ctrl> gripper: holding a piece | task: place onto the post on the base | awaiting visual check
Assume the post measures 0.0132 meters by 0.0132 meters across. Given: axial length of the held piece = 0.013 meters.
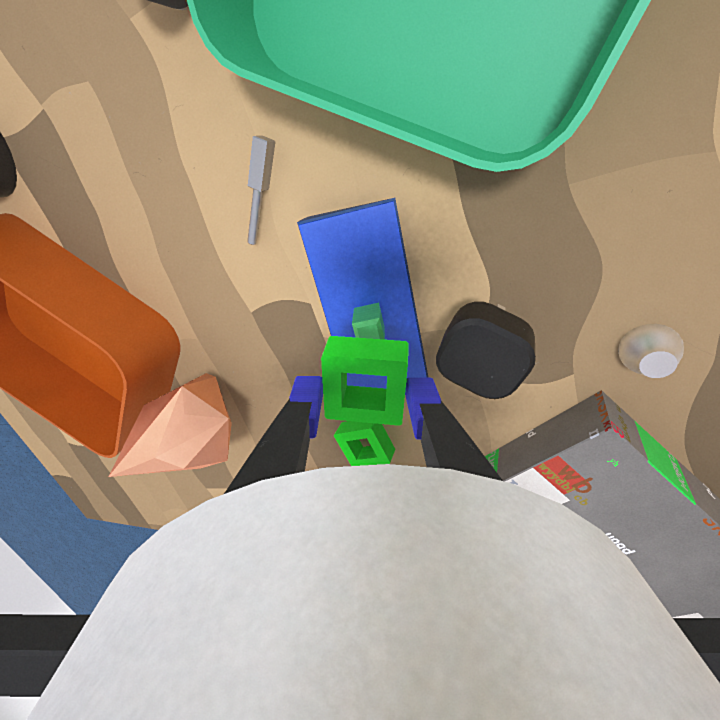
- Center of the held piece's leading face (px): (367, 370)
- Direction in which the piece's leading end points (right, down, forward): [0.12, -0.57, 0.81]
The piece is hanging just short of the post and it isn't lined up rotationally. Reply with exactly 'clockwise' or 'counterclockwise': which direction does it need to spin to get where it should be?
counterclockwise
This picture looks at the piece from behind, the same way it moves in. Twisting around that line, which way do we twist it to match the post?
Counterclockwise.
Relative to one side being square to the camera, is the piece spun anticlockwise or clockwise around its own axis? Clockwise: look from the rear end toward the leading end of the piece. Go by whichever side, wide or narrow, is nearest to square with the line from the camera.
Anticlockwise
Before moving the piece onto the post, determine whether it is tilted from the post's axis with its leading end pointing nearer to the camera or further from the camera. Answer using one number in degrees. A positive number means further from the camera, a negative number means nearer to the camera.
-8
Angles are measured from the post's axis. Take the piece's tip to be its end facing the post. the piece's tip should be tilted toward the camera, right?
no
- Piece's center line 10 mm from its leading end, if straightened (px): (367, 383)
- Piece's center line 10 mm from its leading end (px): (364, 386)
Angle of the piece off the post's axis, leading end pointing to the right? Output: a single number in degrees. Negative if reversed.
5
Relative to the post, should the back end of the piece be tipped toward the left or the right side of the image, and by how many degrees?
Toward the right side, 5 degrees
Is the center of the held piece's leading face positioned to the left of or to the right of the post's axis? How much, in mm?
0 mm
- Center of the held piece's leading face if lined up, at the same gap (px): (367, 370)
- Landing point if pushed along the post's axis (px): (368, 334)
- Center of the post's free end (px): (368, 335)
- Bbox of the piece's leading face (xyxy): [328, 335, 409, 402]
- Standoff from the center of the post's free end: 35 mm
